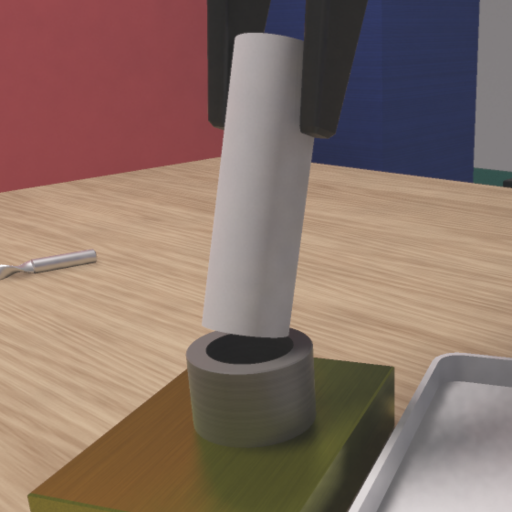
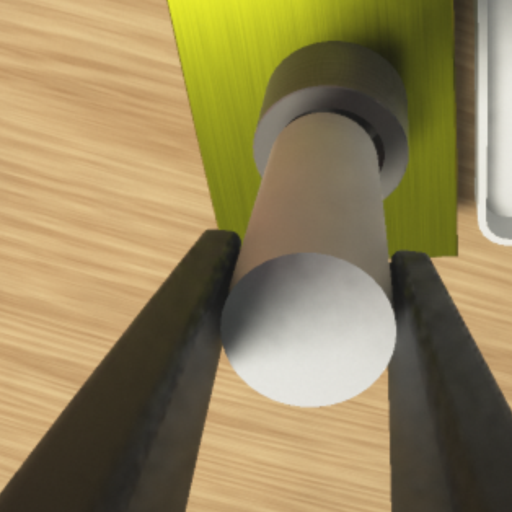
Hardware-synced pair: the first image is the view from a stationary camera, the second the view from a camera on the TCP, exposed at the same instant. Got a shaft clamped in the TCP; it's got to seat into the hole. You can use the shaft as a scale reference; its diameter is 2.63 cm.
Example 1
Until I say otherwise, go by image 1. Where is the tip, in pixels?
[245, 329]
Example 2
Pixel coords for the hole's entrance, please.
[249, 346]
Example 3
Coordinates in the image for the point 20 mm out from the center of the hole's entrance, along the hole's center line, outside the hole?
[245, 284]
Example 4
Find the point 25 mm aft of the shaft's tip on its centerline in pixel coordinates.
[255, 247]
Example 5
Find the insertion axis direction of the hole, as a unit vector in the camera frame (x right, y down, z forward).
[0.02, 0.93, 0.37]
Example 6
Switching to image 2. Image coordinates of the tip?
[323, 165]
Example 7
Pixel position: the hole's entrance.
[330, 154]
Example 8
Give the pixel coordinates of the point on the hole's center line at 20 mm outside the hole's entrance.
[324, 203]
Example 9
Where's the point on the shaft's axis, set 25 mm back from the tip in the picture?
[320, 200]
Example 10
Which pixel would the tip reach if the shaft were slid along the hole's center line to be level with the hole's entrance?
[325, 153]
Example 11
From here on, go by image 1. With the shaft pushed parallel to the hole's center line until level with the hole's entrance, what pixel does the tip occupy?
[246, 345]
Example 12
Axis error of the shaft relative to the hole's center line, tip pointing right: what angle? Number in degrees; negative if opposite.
-11
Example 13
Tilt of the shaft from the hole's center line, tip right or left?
Left
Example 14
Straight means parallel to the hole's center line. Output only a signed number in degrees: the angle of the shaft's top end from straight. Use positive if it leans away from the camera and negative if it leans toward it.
14
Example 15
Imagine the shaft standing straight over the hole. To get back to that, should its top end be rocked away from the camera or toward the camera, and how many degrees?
Toward the camera, 14 degrees.
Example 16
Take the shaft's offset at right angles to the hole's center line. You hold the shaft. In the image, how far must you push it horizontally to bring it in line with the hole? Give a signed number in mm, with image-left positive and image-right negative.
-0.9 mm
